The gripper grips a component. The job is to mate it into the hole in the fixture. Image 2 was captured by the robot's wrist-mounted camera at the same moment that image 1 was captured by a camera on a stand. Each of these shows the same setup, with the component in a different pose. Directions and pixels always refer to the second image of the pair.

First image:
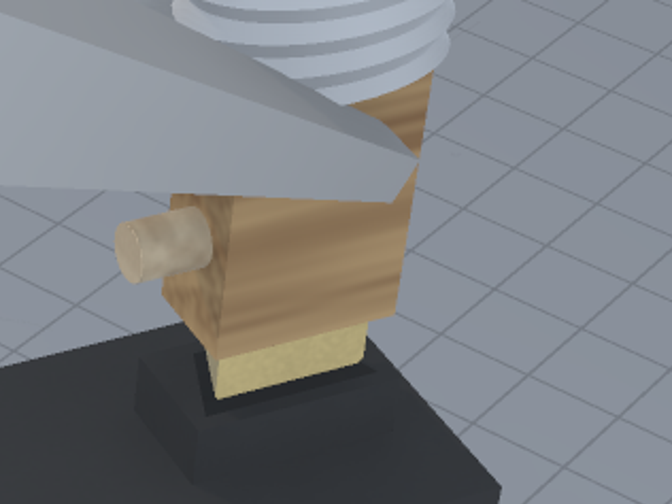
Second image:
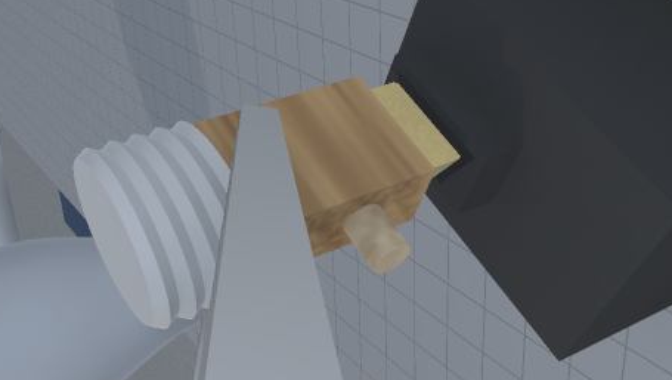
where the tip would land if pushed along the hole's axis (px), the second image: [425, 134]

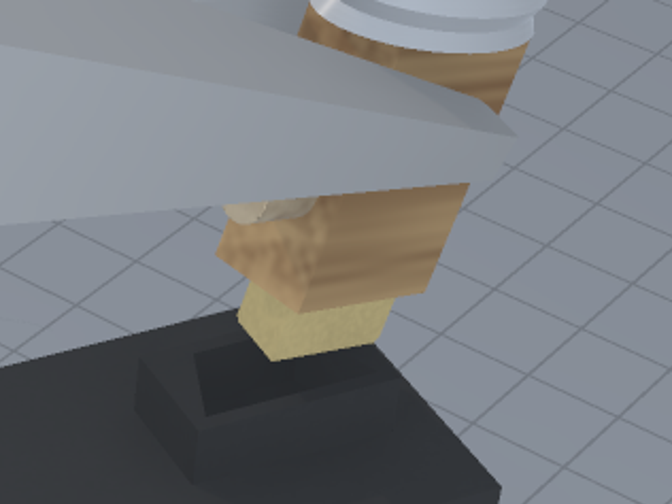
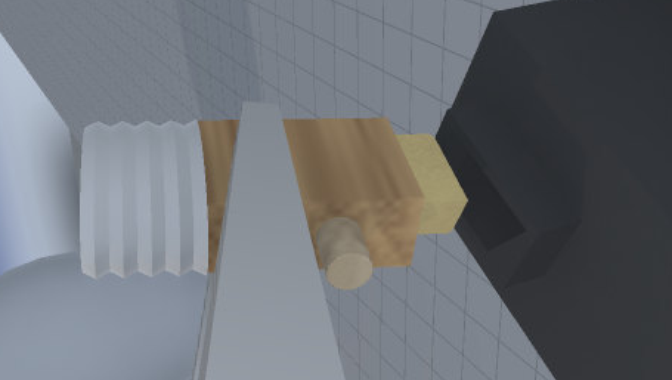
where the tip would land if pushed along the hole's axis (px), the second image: [461, 183]
